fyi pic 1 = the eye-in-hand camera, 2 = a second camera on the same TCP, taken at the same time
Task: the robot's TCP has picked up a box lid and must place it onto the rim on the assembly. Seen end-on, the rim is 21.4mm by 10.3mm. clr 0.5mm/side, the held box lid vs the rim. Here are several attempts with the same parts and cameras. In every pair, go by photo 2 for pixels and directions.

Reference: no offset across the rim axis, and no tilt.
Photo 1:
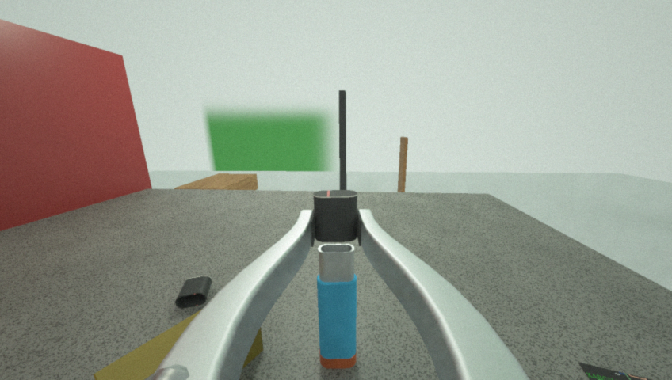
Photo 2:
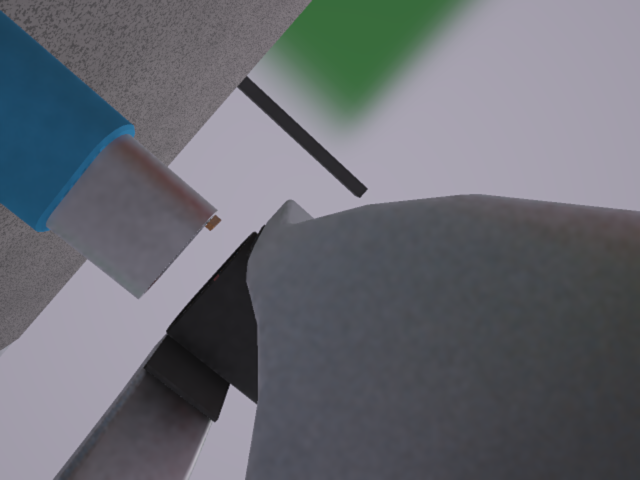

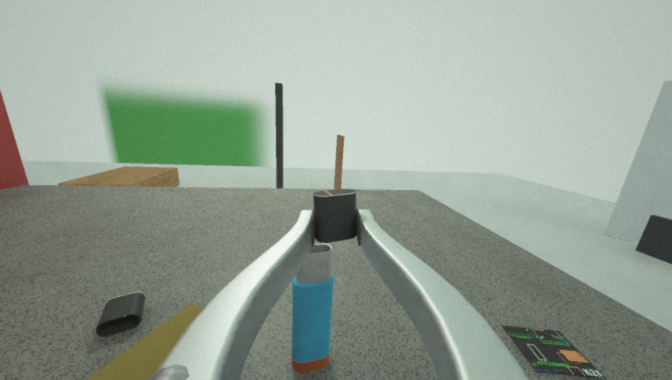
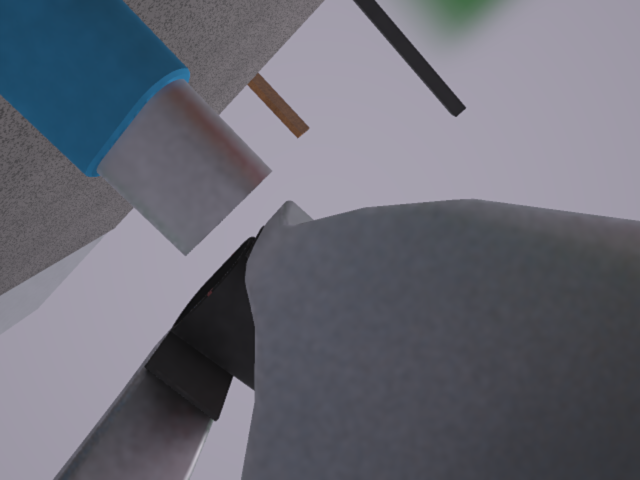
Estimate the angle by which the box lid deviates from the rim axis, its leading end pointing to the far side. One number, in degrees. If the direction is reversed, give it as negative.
-2

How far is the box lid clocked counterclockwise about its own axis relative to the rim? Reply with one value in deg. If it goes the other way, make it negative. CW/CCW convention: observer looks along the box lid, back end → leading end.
3

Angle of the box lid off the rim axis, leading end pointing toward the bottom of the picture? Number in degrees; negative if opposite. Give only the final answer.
6

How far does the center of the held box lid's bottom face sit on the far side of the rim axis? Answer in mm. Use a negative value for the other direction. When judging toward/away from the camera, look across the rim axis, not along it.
7.1
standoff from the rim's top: 6.5 mm

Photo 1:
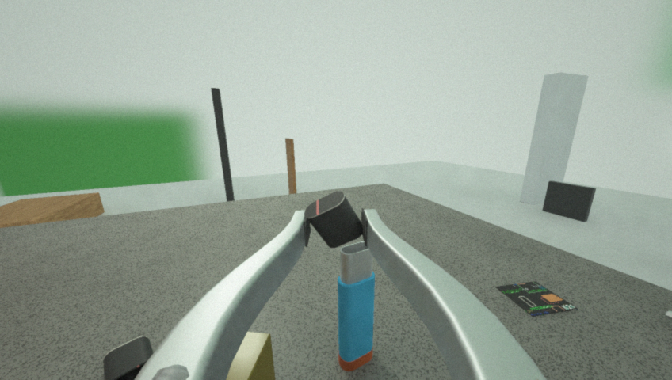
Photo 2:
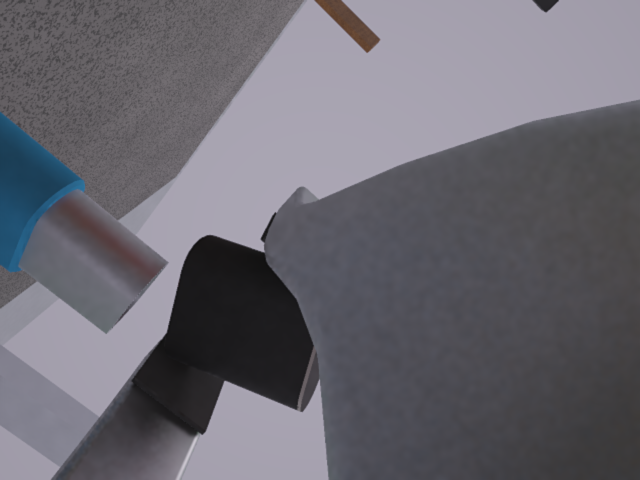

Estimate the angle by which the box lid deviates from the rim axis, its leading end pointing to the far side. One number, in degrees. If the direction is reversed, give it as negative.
29

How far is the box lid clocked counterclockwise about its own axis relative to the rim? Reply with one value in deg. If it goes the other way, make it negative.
-28

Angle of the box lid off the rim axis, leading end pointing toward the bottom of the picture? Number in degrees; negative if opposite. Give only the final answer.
16

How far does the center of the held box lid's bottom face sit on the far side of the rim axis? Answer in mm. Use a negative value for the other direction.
-1.5
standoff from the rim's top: 7.2 mm
